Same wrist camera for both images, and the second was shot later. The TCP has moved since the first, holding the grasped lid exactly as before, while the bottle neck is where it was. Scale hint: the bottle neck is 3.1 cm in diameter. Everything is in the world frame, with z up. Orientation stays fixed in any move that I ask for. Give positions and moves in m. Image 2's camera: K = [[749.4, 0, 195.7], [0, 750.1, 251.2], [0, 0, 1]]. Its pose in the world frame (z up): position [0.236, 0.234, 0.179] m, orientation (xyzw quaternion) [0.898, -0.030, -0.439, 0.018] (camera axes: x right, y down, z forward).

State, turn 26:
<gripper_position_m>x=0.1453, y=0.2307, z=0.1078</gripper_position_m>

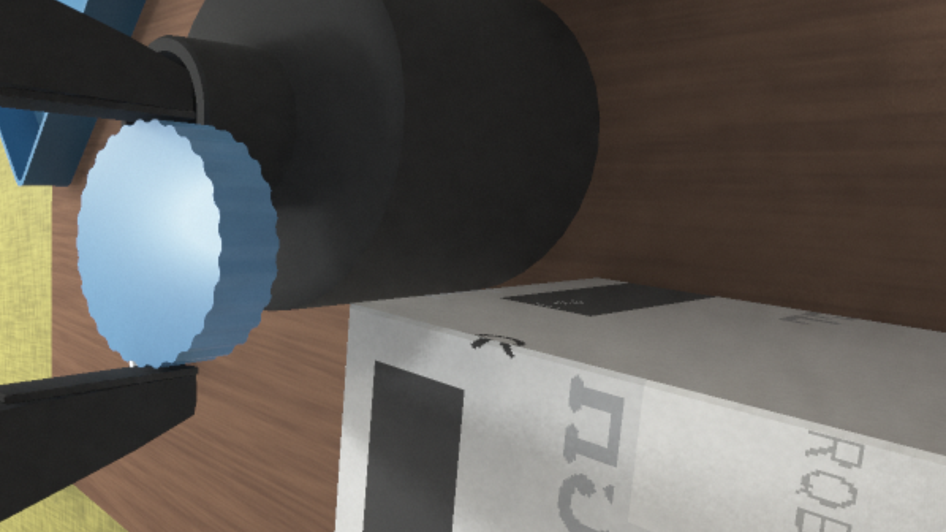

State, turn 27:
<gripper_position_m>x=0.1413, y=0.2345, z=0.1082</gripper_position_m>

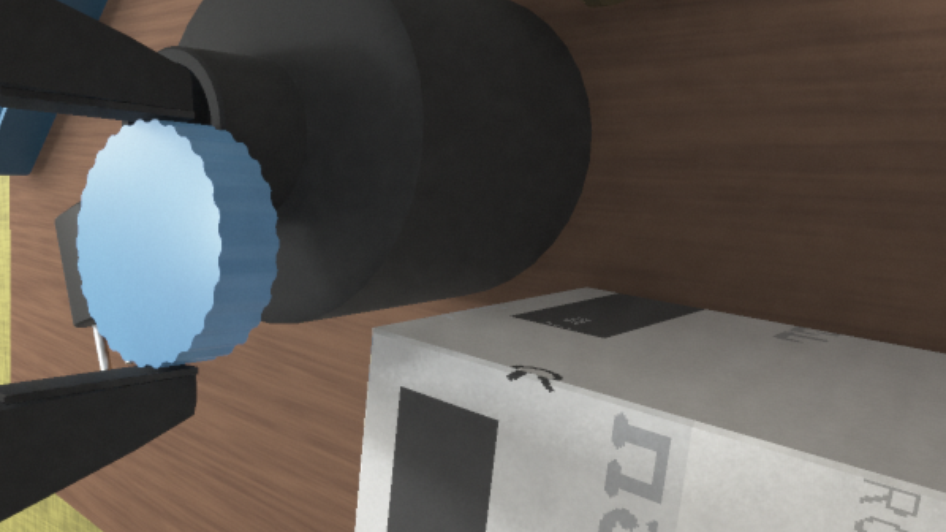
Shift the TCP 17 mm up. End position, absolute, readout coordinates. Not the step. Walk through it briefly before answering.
Now at x=0.1413, y=0.2345, z=0.1082
Move by x=0.0000, y=0.0000, z=0.0170
x: 0.1413 + 0.0000 = 0.1413
y: 0.2345 + 0.0000 = 0.2345
z: 0.1082 + 0.0170 = 0.1252
So: x=0.1413, y=0.2345, z=0.1252
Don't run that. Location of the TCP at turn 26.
x=0.1453, y=0.2307, z=0.1078
